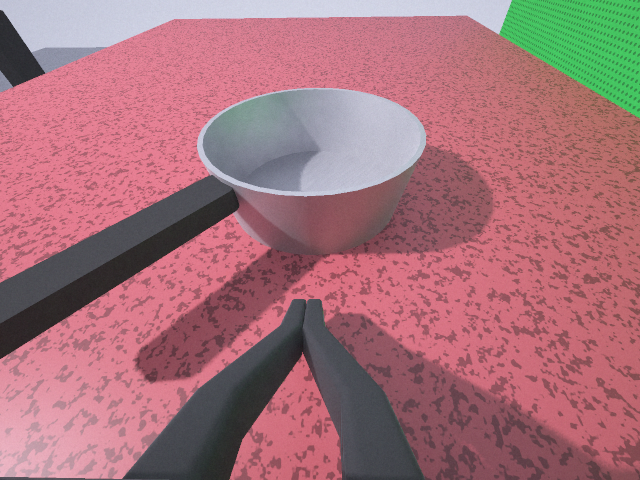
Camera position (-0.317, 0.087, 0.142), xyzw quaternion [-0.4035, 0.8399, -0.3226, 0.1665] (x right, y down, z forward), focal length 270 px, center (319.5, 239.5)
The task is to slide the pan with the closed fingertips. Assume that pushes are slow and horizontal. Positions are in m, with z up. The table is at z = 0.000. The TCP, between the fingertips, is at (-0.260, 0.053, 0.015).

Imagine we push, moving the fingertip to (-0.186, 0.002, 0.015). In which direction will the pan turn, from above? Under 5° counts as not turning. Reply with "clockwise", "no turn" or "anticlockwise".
no turn
